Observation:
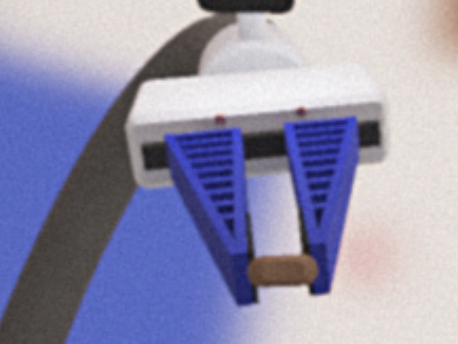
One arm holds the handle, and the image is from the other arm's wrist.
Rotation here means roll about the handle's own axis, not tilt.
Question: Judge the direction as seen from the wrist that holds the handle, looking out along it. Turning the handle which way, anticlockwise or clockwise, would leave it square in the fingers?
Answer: clockwise
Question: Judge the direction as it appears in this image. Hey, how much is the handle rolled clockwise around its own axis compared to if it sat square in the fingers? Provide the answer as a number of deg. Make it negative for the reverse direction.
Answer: +5.7
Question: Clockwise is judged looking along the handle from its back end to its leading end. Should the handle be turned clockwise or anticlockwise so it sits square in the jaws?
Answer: clockwise
